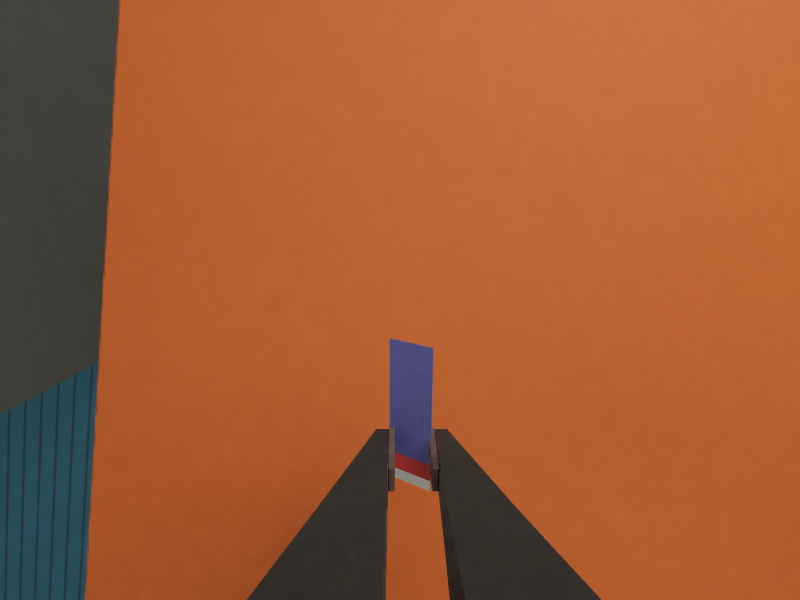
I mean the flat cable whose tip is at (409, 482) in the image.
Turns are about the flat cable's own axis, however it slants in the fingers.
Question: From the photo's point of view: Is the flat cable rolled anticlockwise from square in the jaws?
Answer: no
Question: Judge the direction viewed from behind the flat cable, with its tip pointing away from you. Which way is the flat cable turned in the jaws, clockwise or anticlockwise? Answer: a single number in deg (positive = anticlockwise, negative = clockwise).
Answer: -32
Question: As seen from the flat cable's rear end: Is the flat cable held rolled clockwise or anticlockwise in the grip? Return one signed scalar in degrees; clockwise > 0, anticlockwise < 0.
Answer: +32
